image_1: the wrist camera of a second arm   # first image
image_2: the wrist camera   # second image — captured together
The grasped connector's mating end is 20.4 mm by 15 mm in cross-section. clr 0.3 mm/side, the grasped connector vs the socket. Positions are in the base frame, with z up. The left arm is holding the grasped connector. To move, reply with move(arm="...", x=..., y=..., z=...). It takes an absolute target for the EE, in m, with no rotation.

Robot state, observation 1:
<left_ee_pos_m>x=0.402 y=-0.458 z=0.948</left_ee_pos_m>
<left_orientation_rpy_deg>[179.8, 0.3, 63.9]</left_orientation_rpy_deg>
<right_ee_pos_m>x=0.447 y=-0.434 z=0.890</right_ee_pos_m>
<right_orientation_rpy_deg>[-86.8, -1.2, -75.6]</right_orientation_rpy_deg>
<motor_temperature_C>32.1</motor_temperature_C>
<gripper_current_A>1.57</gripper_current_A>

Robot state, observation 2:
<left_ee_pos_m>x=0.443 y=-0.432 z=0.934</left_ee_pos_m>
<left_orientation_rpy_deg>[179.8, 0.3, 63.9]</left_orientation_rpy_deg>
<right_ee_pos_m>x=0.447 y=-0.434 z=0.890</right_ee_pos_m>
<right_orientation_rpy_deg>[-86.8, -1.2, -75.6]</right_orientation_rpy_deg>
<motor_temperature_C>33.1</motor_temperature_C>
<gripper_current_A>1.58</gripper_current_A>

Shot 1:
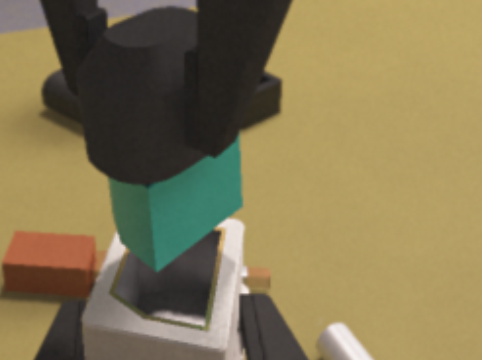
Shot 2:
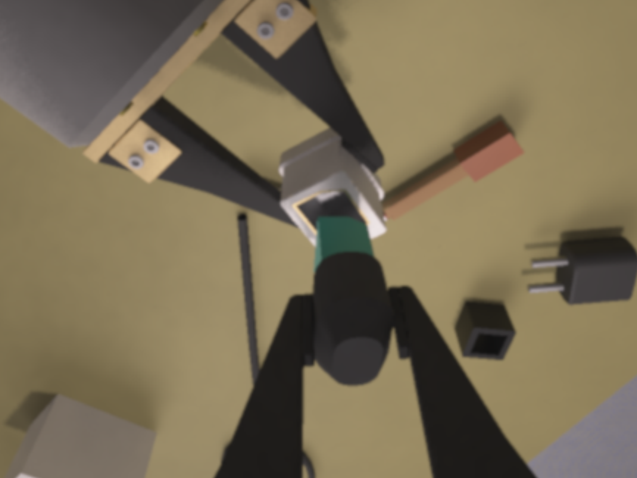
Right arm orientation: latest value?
[-86.8, -1.2, -75.6]
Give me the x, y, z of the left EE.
x=0.443 y=-0.432 z=0.934
